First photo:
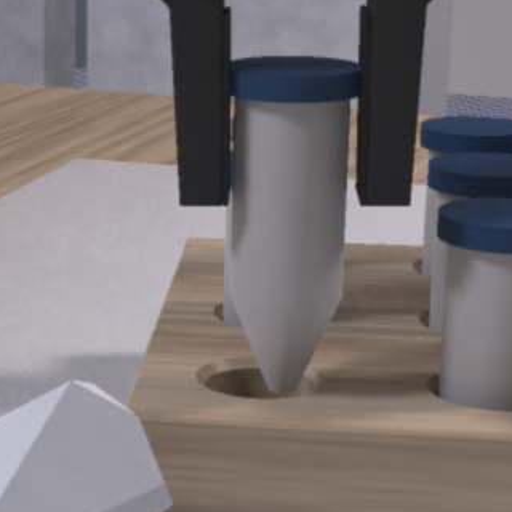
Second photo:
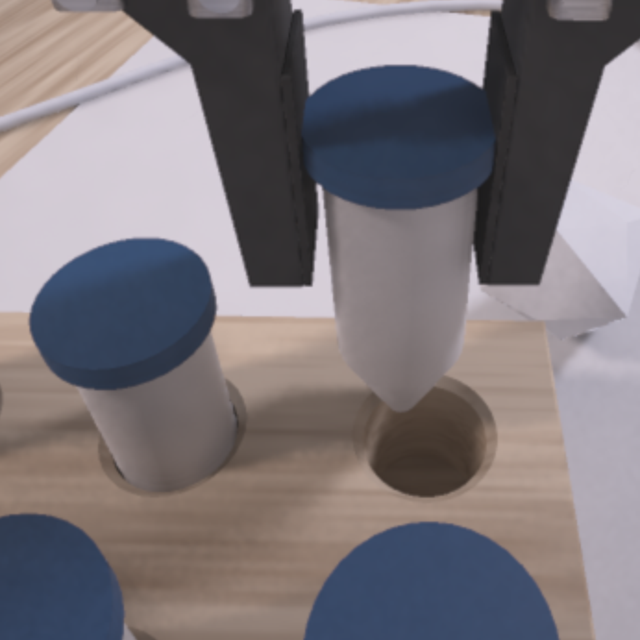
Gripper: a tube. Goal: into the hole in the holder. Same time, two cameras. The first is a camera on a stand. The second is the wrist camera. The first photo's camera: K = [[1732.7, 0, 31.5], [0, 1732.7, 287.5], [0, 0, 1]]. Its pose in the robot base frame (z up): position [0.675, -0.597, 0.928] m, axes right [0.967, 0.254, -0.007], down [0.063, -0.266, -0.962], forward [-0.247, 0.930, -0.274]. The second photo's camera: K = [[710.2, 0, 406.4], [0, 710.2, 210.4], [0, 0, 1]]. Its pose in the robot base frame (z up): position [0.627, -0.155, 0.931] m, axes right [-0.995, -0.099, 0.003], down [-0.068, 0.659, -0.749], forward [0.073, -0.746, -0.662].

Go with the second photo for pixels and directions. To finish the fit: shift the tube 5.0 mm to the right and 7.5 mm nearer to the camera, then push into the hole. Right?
Yes. It's already straight, so go ahead.
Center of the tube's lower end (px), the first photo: [282, 388]
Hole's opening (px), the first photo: [261, 377]
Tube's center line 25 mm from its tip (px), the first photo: [286, 277]
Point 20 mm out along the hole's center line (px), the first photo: [263, 290]
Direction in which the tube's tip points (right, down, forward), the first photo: [0.01, 0.96, 0.27]
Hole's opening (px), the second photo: [425, 432]
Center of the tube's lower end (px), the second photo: [401, 399]
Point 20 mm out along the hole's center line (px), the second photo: [427, 372]
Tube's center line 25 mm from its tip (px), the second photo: [400, 321]
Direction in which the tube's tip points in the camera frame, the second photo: [0.00, 0.75, 0.66]
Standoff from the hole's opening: 0.1 mm
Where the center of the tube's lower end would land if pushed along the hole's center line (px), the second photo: [401, 399]
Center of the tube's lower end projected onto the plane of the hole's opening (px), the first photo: [282, 389]

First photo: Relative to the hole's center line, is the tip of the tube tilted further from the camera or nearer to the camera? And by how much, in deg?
0°

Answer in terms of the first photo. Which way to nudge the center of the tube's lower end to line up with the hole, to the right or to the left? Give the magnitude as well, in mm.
Left, 4.7 mm

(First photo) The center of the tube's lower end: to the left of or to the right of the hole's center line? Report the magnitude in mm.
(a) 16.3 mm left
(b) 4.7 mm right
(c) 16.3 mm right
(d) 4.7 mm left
b
